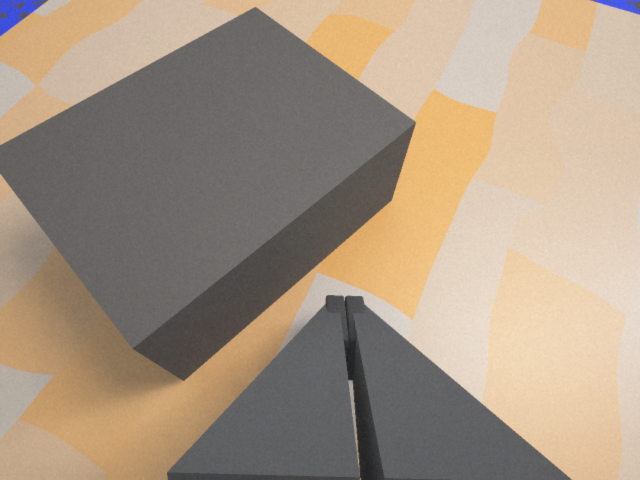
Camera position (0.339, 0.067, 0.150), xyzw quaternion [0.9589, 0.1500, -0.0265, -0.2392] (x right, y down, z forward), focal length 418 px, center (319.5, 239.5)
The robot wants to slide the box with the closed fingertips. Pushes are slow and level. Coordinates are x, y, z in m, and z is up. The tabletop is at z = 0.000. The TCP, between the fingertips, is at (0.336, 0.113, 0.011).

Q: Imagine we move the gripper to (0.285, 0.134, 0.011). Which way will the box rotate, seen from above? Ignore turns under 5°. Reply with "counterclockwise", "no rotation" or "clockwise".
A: clockwise

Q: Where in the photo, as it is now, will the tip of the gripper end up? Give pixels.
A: (231, 224)

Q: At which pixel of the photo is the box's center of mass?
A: (222, 180)

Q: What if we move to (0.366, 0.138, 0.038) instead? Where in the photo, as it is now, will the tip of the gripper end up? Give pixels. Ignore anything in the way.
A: (468, 238)
